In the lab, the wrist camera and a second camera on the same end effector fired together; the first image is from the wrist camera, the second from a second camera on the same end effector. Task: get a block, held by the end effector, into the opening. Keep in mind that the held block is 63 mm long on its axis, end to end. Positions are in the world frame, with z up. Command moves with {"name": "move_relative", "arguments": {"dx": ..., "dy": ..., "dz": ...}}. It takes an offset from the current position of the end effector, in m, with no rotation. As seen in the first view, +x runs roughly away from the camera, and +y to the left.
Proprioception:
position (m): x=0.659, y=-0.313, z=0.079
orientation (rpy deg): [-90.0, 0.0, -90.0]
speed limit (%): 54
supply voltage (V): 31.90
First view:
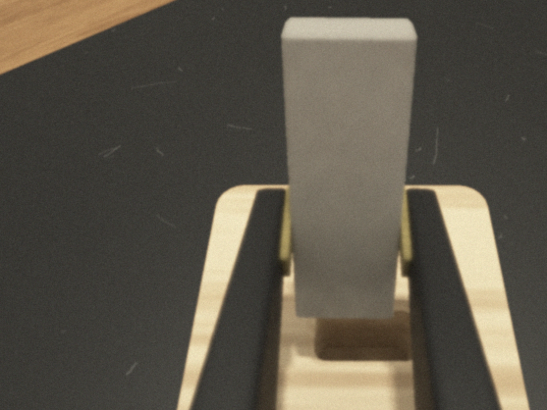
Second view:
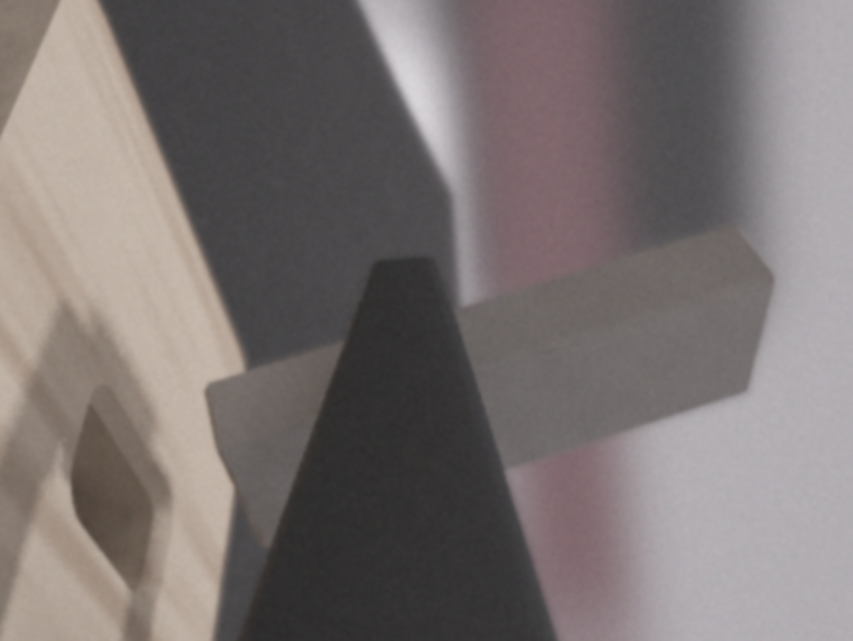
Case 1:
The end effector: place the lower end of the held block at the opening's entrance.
{"name": "move_relative", "arguments": {"dx": 0.000, "dy": -0.005, "dz": -0.014}}
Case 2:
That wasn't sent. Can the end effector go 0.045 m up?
{"name": "move_relative", "arguments": {"dx": 0.000, "dy": 0.000, "dz": 0.045}}
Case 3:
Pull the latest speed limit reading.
54%
